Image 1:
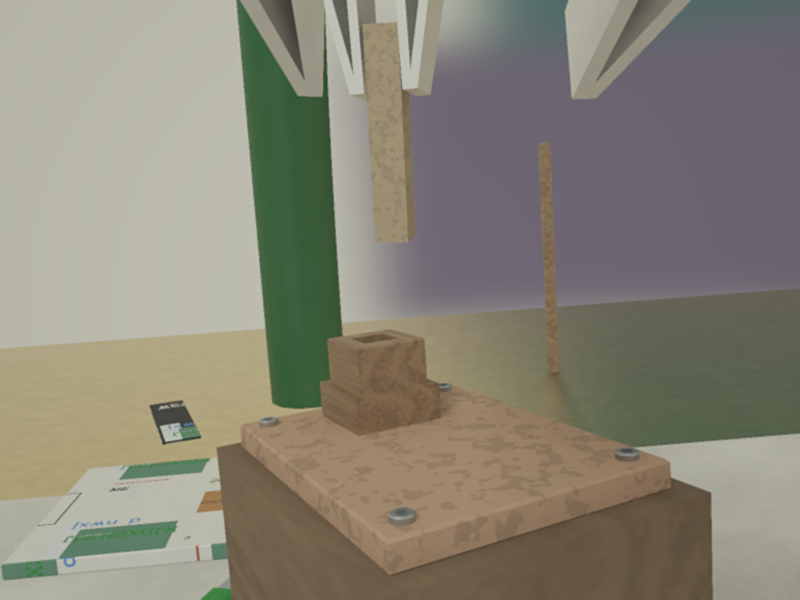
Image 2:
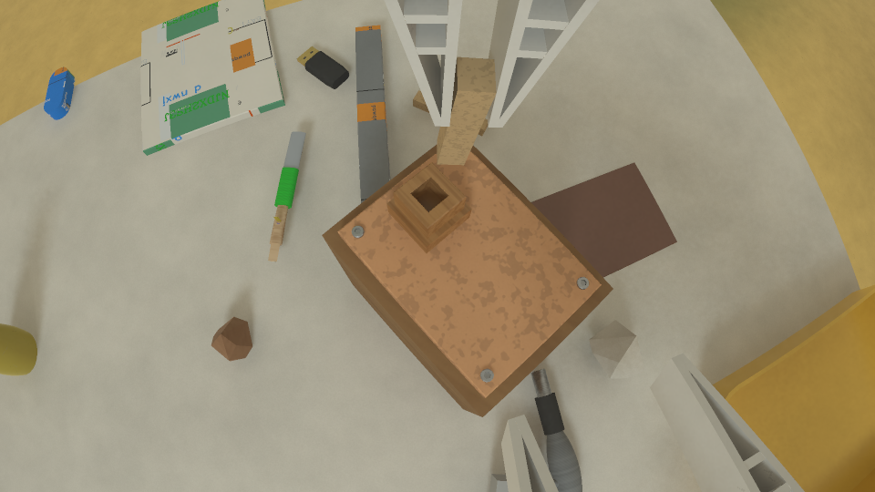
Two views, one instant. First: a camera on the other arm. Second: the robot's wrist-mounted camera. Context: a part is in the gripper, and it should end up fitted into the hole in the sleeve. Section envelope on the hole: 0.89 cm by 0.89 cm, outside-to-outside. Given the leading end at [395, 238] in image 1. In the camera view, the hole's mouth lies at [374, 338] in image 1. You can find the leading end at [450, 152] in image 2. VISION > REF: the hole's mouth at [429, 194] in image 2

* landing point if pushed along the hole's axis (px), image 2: [446, 184]

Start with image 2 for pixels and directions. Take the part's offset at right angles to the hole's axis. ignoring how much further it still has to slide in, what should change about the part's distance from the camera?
make it closer

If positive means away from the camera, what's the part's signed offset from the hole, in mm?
+4.1 mm
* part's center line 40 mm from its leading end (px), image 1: [386, 60]
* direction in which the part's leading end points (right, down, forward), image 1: [0.05, 0.96, 0.29]
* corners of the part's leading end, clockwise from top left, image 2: [437, 139], [463, 140], [464, 165], [437, 164]
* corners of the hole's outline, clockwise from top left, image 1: [349, 338], [383, 333], [400, 337], [365, 343]
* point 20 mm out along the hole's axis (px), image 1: [368, 253]

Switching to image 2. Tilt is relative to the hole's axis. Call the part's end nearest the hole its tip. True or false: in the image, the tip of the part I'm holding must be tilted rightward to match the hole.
True

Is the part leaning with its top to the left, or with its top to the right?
Top to the right
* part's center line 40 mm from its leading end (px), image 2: [471, 91]

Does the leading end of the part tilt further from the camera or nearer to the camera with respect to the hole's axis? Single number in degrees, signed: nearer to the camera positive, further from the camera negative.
-8.3

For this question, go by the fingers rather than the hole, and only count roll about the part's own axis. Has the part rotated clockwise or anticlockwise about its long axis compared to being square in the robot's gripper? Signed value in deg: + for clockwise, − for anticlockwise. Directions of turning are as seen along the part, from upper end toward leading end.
0.3
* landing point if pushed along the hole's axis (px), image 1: [402, 334]
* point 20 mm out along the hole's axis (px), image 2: [430, 167]
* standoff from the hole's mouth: 0.0228 m

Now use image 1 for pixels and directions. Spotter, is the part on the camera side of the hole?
No

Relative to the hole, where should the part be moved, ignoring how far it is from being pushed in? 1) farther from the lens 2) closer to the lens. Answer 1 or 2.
2
